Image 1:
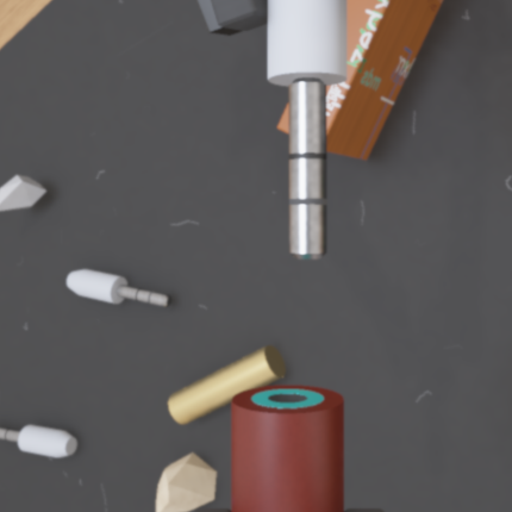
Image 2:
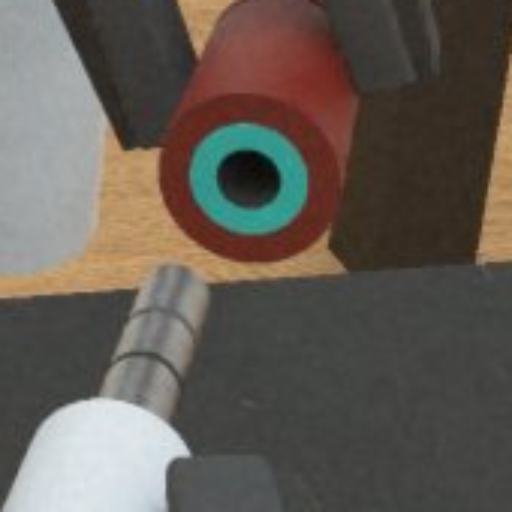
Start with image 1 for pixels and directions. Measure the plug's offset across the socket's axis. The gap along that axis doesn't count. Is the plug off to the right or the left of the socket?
It's off to the right.
